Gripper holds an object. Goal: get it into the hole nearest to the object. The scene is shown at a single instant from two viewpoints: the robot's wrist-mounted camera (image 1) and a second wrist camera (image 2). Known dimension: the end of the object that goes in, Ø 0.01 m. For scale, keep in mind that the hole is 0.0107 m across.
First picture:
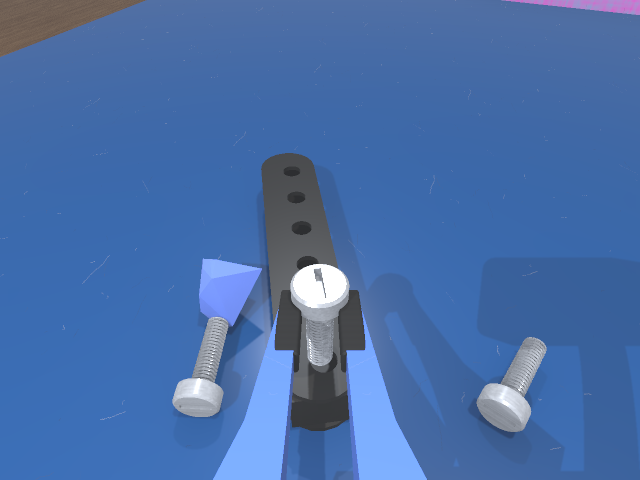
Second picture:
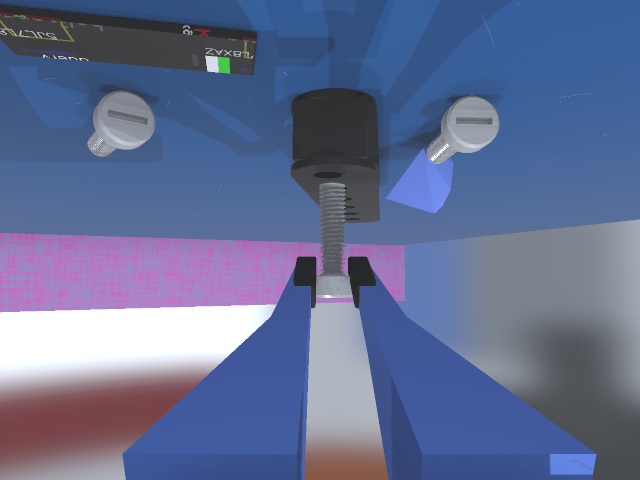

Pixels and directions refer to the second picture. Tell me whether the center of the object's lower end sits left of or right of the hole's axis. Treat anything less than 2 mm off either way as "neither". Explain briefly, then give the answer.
Tip at [332, 184], hole at [328, 175]
Gap along the axis ≈ 3.7 mm
Pushed straight in, it lands at [332, 175]
Its miss has a component of 4.1 px right
Scale that way ≈ 2.68 px/mm
Offset = 4.1 / 2.68 = 1.5 mm
Answer: neither

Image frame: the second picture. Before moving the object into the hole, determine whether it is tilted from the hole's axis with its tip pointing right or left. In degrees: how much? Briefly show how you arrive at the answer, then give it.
Tip at [332, 184]
30 mm back along its center line: [332, 265]
If it were straight, that would be at [332, 265]
The difference has a component of 0.1 px right
At about 2.73 px/mm, that's 0.1 / 2.73 = 0.0 mm
Its rear end leans asin(0.0 / 30) = 0° that way
Answer: 0 degrees

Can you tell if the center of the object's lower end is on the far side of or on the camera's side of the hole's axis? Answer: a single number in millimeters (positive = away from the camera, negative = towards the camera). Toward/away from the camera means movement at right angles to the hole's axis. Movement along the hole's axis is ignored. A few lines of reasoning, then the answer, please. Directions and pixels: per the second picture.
The second picture: tip at [332, 184], hole at [328, 175]
The first picture: tip at [320, 355], hole at [324, 360]
Let g be the gap along the axis, d the offset away from the second picture's camera, and s the offset to the right in the second picture
s ≈ 1.5 mm
In the second picture it looks 3.6 mm out along the axis: 0.97 g + 0.23 d = 3.6
In the first picture it looks 1.8 mm out along the axis: 0.52 g + 0.85 d - 0.03 s = 1.8
Solving: g = 3.7 mm, d = -0.1 mm
Answer: -0.1
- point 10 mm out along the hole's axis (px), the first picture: [324, 345]
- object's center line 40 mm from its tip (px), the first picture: [319, 285]
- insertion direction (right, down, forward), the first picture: [0.00, 0.73, 0.68]
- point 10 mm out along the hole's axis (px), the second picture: [328, 201]
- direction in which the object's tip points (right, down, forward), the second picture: [0.00, -1.00, 0.06]
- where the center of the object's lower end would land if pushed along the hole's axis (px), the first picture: [320, 360]
